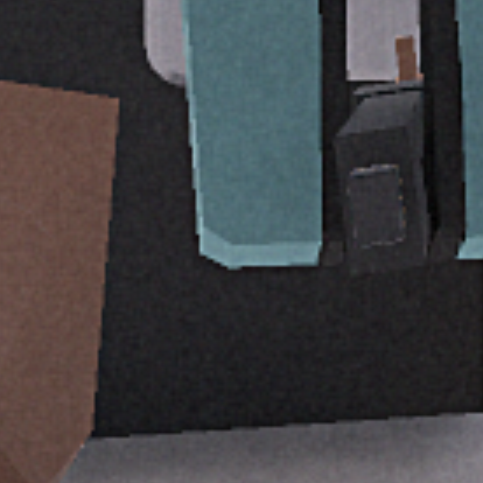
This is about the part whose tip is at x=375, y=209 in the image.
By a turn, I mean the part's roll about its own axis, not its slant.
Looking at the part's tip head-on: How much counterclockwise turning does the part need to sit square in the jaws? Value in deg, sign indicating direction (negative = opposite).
-7

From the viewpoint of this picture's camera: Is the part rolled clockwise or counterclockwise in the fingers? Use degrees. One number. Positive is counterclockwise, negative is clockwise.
7

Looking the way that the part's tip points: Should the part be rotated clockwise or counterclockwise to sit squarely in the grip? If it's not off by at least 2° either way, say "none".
Counterclockwise
